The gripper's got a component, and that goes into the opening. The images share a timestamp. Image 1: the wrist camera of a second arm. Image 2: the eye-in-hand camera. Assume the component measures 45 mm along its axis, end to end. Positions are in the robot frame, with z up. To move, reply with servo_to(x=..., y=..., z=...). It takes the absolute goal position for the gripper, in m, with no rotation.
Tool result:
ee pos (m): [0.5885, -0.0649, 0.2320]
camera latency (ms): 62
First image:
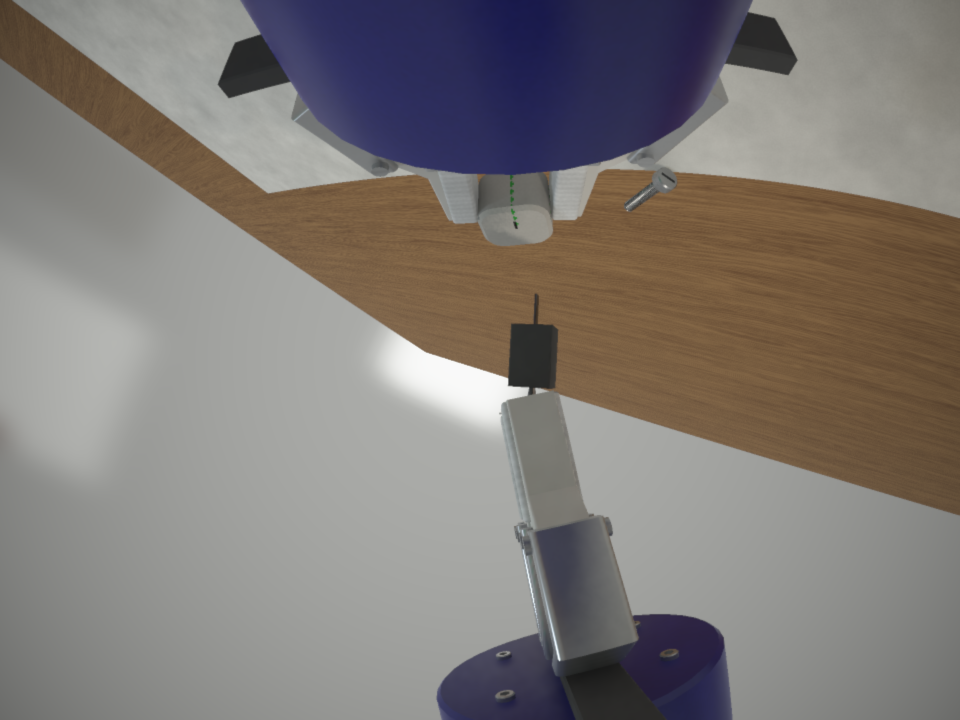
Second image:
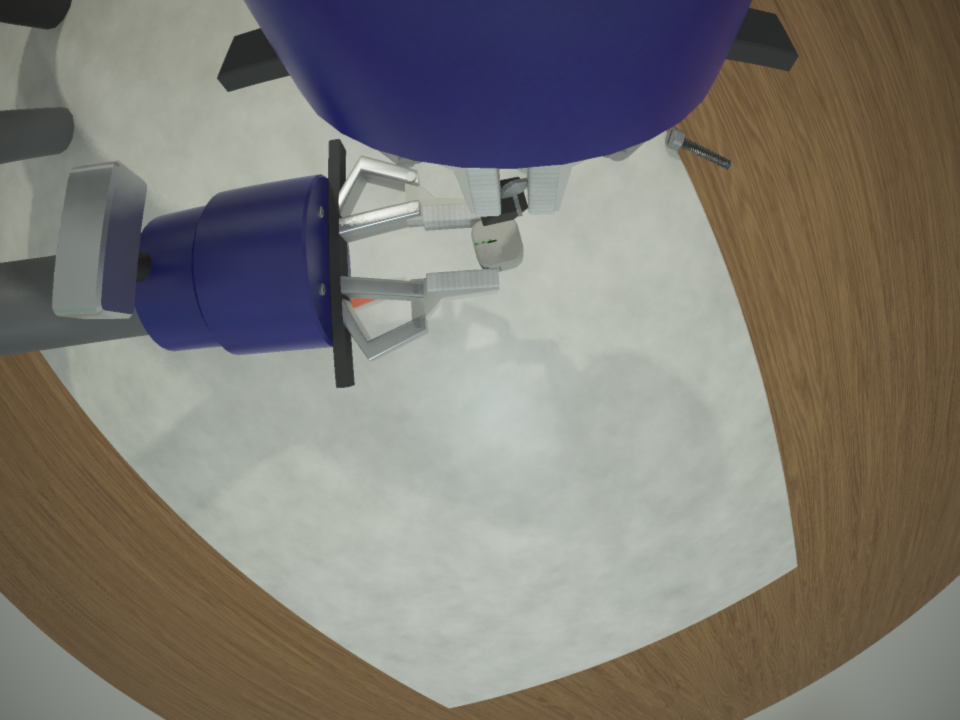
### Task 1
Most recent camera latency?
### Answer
62 ms
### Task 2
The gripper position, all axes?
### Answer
[0.5885, -0.0649, 0.2320]
